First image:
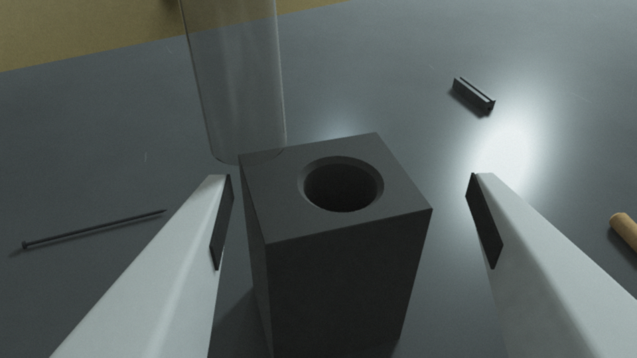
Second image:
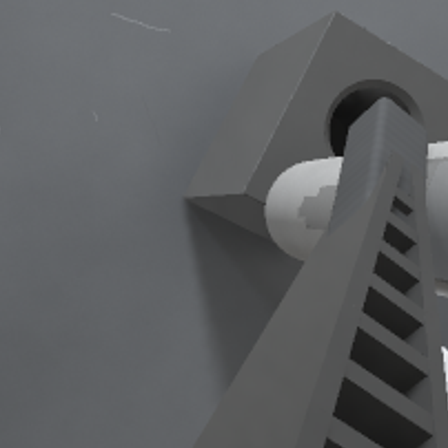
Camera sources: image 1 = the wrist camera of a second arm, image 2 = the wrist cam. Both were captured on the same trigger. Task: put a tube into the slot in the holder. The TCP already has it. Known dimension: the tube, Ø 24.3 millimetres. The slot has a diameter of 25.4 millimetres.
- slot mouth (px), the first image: (340, 182)
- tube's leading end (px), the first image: (249, 145)
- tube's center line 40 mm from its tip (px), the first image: (230, 20)
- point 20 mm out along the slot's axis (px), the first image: (344, 132)
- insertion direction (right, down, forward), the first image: [-0.02, 0.77, 0.64]
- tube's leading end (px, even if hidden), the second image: (314, 210)
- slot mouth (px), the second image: (376, 133)
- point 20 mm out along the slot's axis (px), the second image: (407, 127)
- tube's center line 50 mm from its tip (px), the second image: (385, 214)
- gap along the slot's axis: 13.5 mm
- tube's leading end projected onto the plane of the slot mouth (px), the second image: (297, 210)
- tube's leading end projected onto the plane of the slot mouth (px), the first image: (252, 178)

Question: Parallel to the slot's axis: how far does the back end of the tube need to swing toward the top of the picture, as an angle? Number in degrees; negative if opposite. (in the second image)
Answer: 0

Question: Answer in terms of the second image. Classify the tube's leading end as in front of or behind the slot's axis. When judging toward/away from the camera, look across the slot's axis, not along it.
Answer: in front

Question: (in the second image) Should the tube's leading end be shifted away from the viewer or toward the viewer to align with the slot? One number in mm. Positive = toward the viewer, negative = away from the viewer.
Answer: -24.1

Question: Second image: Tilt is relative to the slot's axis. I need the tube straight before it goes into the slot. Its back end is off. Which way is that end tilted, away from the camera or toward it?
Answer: Toward the camera.

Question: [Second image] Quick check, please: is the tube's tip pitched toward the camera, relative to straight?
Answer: No
